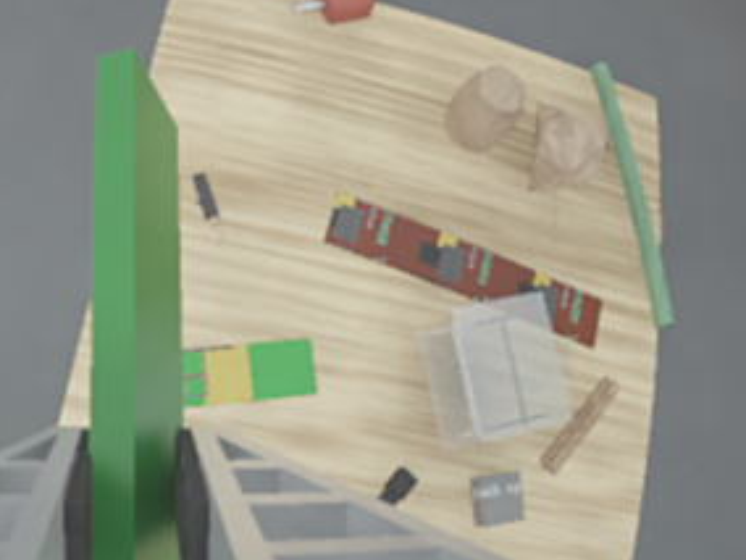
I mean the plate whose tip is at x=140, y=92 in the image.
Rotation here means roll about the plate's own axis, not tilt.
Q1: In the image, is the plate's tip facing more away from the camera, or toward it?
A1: away
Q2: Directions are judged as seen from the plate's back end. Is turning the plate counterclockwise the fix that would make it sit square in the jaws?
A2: no
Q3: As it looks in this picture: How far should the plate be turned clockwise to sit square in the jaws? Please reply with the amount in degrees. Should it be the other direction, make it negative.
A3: 19
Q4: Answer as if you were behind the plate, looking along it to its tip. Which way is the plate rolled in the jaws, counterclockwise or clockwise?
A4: counterclockwise
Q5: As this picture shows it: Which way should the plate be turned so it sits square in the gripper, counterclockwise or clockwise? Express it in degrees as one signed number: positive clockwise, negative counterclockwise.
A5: 19
